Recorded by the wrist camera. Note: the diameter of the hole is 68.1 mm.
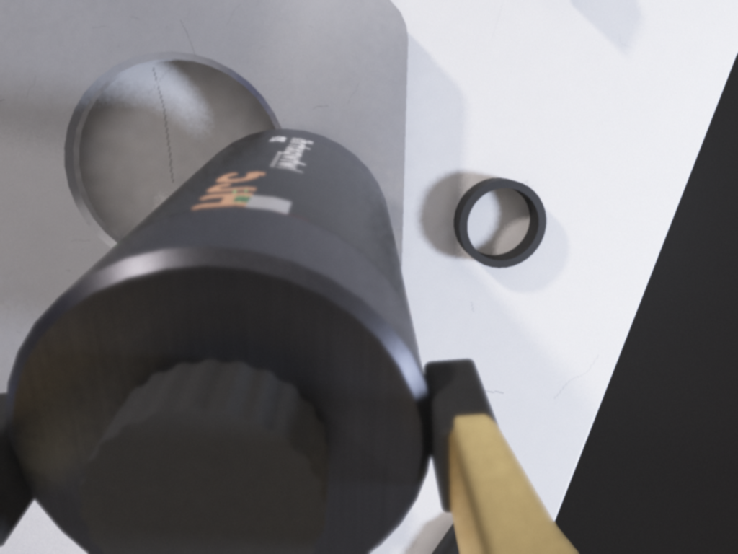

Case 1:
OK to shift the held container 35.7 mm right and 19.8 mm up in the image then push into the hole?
Not yet. That move goes the wrong way. Tilt the held container's rear end 3.6° right and 7.9° up in the image, pivoting on its leading end. Move the held container 35.7 mm left and 19.8 mm up in the image. Then guide it straight in.

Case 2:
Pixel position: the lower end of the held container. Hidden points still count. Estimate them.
(289, 229)

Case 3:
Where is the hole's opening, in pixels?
(179, 167)

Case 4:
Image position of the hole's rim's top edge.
(170, 58)

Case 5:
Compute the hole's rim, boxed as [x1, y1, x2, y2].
[70, 59, 283, 267]

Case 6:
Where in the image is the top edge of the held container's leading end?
(285, 134)

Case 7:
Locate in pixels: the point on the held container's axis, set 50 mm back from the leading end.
(271, 291)

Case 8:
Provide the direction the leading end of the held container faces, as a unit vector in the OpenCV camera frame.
[-0.04, -0.37, 0.93]

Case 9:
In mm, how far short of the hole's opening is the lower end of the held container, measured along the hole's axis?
Hard to tell when looking along the axis: roughly 0 to 17 mm. A side view would help.

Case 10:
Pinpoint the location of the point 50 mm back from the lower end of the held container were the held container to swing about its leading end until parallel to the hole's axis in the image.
(282, 265)

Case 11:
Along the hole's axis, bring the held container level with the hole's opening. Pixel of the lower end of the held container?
(290, 225)
